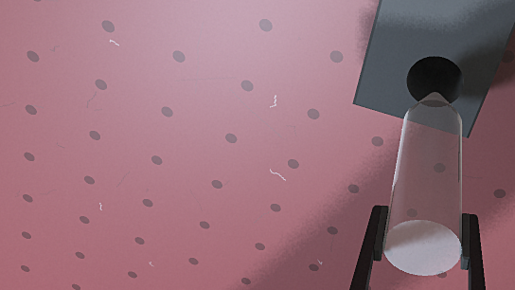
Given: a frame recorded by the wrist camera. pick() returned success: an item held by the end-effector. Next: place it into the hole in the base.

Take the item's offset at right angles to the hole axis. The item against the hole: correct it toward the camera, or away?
toward the camera

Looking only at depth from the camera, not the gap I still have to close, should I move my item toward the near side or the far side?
Toward the near side.

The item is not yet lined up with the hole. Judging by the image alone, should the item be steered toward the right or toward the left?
Toward the left

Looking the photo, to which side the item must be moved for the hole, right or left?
Left

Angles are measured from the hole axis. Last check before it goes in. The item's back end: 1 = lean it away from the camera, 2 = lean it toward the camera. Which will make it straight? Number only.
2
